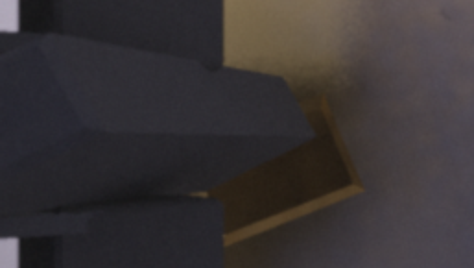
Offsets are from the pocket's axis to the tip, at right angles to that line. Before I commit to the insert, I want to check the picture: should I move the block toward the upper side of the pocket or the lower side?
Move it toward the lower side in the picture.

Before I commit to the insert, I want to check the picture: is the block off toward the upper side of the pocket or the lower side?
It's off toward the upper side in the picture.

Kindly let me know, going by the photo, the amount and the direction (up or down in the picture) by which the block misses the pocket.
Up, 5 mm

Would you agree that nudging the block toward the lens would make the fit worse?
No

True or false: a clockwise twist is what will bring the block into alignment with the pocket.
True

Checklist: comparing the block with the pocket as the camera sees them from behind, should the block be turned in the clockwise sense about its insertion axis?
Yes

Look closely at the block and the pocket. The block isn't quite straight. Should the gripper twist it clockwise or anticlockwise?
clockwise

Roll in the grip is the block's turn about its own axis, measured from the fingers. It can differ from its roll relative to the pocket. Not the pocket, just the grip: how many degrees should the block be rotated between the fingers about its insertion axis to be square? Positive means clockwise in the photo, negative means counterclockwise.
28°

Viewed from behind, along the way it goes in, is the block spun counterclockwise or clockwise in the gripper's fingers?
counterclockwise
